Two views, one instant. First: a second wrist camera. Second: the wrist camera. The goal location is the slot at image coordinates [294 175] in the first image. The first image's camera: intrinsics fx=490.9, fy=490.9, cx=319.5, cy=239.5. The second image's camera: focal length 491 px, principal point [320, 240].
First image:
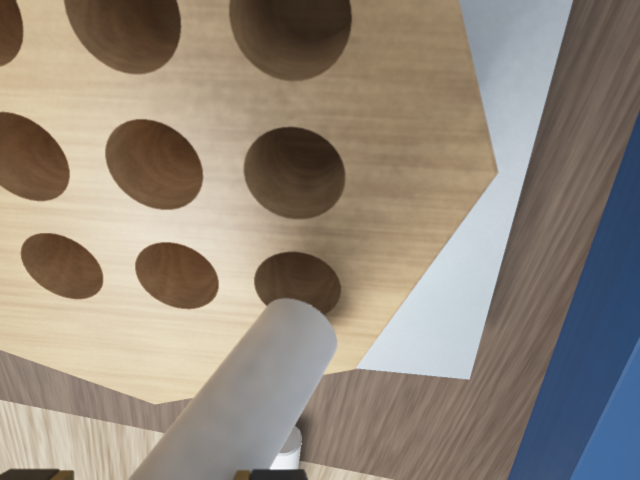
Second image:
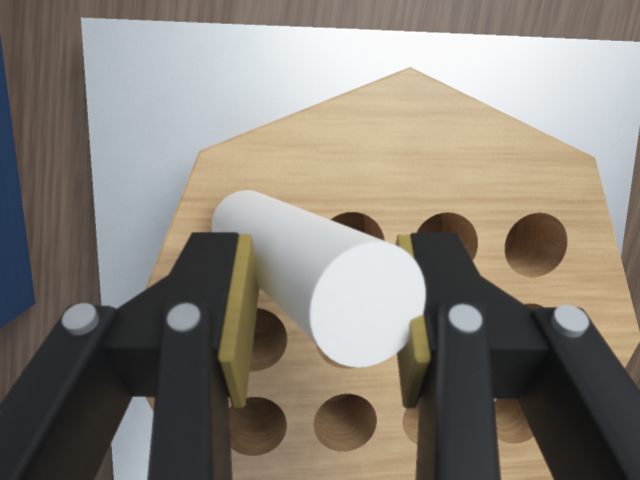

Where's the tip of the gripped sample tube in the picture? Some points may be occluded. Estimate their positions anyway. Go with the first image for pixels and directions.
[301, 328]
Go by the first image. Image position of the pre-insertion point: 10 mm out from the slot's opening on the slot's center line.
[285, 201]
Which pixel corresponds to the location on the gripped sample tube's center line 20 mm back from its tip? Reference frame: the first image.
[256, 395]
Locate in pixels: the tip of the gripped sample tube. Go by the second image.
[245, 224]
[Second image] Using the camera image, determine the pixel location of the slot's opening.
[253, 340]
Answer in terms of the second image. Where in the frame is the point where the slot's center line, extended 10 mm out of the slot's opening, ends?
[252, 354]
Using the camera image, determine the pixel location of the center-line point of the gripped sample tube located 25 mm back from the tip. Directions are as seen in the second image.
[274, 243]
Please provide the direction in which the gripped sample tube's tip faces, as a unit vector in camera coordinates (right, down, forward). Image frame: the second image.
[-0.39, -0.20, 0.90]
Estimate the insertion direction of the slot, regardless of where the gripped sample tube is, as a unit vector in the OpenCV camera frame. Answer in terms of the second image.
[-0.10, -0.20, 0.98]
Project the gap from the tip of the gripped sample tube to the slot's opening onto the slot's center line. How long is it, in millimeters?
6 mm
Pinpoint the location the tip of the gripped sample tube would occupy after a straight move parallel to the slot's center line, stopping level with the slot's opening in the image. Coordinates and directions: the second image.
[246, 221]
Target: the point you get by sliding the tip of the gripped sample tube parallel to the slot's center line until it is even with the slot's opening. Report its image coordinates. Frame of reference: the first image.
[305, 311]
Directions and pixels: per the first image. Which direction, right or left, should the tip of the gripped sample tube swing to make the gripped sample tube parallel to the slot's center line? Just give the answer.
Left
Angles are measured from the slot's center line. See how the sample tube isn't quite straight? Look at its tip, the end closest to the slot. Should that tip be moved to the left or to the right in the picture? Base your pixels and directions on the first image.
Left
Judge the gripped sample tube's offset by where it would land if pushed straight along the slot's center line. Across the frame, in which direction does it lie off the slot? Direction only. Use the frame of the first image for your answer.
right
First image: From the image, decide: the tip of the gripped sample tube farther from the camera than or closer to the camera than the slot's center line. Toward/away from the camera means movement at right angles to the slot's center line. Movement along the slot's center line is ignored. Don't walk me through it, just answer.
Farther
